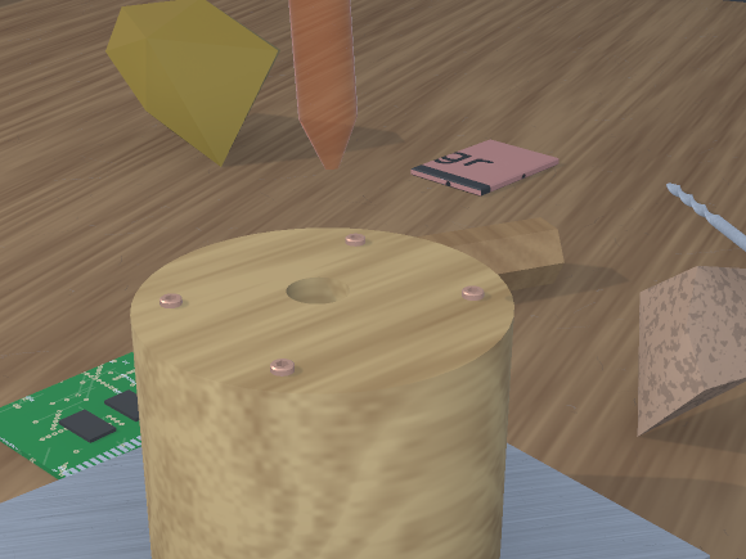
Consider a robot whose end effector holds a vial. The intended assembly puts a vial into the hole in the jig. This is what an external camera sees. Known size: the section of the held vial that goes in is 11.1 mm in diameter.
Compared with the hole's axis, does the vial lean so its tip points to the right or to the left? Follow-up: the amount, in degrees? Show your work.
Tip at (331, 167)
20 mm back along its center line: (324, 63)
If it were straight, that would be at (330, 63)
The difference has a component of 6.6 px to the left
At about 5.49 px/mm, that's 6.6 / 5.49 = 1.2 mm
Its top leans asin(1.2 / 20) = 3° that way, so its tip points to the right
So: right, 3°
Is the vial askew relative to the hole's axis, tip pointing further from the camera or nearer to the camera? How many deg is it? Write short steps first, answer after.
Tip at (331, 167)
20 mm back along its center line: (324, 63)
If it were straight, that would be at (330, 63)
The difference has a component of 0.8 px further from the camera
At about 1.44 px/mm, that's 0.8 / 1.44 = 0.6 mm
Its top leans asin(0.6 / 20) = 2° that way, so its tip points nearer to the camera
So: nearer, 2°
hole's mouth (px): (318, 290)
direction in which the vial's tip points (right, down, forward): [0.07, 0.91, 0.41]
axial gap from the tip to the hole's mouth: 25.7 mm
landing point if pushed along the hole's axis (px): (333, 290)
